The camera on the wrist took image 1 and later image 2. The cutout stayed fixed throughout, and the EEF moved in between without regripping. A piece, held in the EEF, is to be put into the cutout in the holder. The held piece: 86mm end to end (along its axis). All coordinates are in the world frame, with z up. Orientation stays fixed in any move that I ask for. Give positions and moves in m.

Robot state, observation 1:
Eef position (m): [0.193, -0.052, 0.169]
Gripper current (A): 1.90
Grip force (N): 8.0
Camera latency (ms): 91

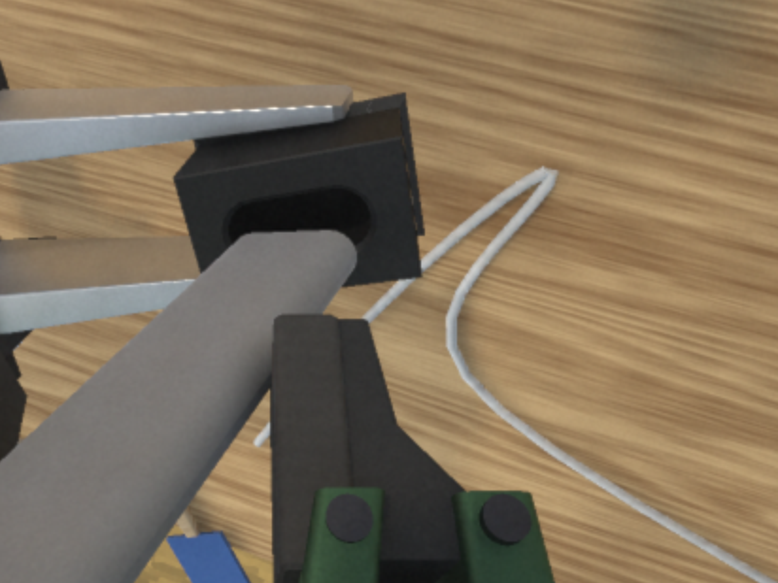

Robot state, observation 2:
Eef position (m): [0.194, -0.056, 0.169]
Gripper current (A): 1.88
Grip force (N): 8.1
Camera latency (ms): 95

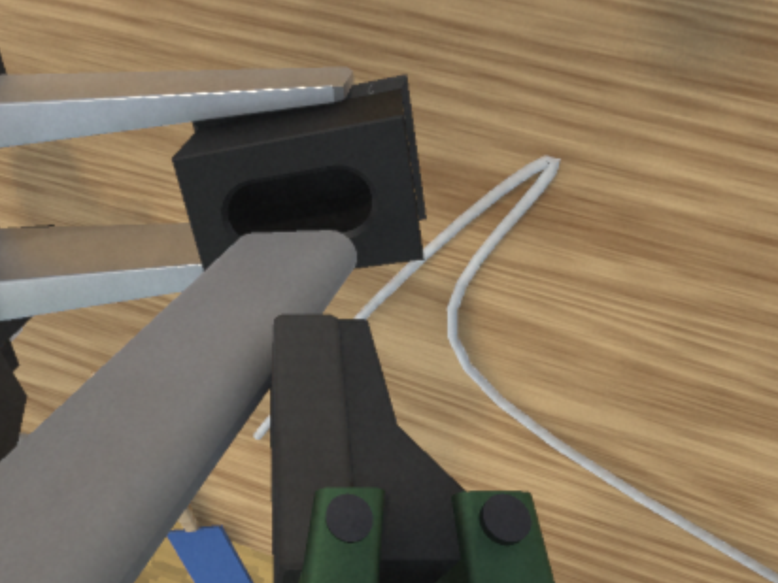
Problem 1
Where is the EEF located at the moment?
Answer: [0.194, -0.056, 0.169]
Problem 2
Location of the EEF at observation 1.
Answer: [0.193, -0.052, 0.169]
